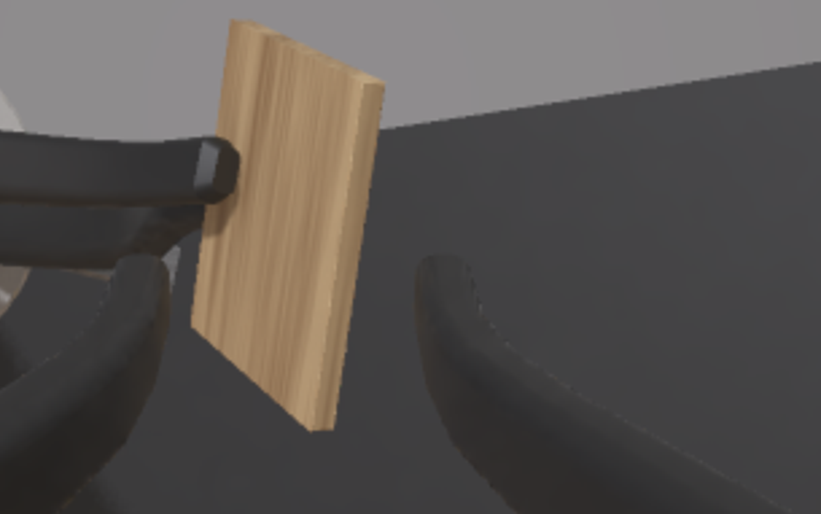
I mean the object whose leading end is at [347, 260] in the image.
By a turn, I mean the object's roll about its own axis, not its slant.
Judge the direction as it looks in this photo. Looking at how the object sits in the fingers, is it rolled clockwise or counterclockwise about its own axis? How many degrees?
16° counterclockwise
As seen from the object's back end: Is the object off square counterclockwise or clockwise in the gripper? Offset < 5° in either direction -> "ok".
clockwise
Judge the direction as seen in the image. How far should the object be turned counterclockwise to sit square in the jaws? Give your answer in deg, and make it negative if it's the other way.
-16
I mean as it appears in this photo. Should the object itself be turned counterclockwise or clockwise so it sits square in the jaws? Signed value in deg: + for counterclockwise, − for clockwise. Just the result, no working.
-16
